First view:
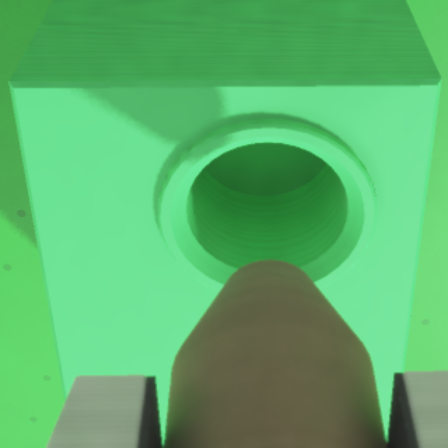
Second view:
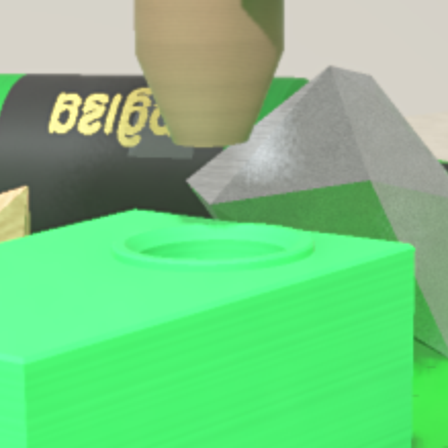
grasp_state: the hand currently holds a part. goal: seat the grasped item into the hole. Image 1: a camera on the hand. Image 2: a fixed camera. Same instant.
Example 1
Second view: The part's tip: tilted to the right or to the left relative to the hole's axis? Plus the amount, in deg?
right, 0.1 deg
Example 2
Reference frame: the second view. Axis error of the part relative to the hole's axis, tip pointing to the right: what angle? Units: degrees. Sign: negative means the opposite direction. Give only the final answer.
0.1
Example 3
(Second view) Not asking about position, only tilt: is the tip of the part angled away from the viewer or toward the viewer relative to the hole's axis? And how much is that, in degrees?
away, 0.1 deg
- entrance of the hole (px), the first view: x=267, y=219
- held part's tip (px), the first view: x=269, y=295
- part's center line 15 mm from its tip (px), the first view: x=272, y=395
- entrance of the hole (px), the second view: x=212, y=241
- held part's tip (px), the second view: x=210, y=140
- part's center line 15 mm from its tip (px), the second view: x=209, y=37
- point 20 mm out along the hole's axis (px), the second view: x=211, y=105
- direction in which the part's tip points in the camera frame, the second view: [0.05, 0.95, 0.31]
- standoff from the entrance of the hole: 14.9 mm
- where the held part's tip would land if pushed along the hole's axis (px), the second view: x=212, y=240
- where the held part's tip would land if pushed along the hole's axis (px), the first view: x=266, y=219
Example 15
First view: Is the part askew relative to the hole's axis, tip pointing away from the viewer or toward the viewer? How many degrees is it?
toward, 0.1 deg
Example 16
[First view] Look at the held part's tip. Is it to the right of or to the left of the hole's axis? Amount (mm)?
left, 0.1 mm
